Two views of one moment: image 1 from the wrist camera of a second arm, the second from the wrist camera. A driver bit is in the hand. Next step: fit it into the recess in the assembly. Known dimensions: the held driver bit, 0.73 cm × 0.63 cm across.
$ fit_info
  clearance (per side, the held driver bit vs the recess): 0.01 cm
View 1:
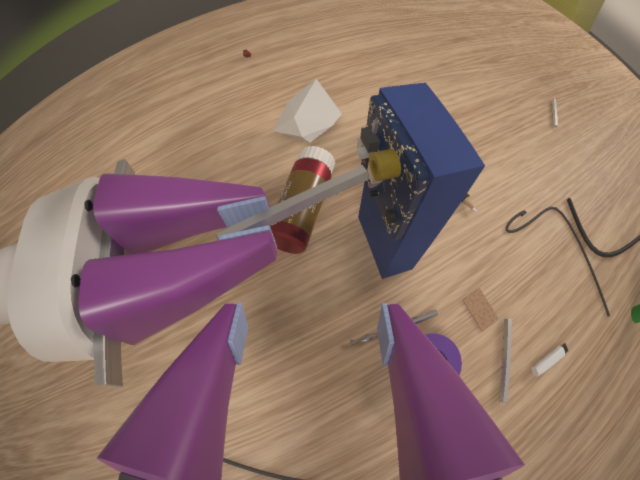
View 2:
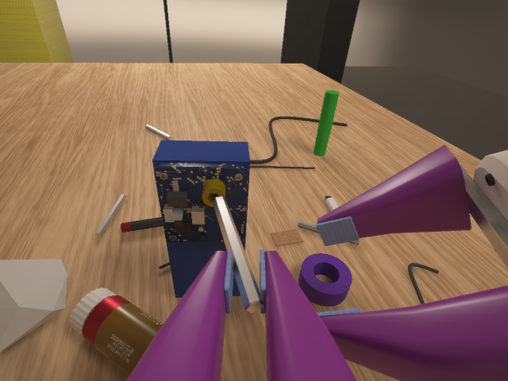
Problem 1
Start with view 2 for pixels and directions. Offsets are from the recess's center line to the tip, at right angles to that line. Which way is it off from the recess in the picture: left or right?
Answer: Right
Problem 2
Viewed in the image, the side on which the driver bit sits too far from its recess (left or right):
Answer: Right
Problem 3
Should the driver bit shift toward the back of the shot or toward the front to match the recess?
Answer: Toward the back
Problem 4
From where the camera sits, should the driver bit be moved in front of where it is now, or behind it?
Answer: behind
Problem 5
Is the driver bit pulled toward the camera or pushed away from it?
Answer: pulled
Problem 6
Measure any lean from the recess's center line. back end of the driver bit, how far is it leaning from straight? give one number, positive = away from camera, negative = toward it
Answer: -2.1°
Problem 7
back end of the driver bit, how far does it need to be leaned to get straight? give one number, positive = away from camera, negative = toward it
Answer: +2.1°
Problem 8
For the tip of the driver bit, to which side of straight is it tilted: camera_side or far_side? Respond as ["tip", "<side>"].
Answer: ["tip", "far_side"]
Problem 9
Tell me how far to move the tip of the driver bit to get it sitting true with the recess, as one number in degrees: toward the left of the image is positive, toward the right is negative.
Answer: -12.6°
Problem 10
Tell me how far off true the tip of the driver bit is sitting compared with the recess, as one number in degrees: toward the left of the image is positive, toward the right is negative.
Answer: 12.6°
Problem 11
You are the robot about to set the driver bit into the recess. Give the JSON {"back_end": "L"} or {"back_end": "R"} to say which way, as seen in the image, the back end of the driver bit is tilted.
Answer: {"back_end": "R"}
